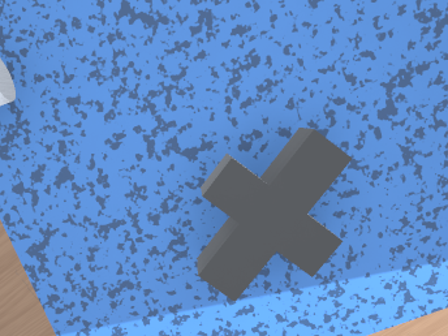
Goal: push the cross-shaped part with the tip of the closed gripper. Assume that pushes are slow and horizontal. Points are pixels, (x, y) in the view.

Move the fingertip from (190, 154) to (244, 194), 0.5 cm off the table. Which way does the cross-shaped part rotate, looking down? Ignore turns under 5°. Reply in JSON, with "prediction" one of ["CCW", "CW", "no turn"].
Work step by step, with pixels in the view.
In the view, it goes mostly right.
The center of mass is at (267, 212). Projected to the push's height, it's at (264, 209).
The push's line passes through the center of mass.
Pushing right, through the center of mass, slides it with almost no turn.
Answer: {"prediction": "no turn"}
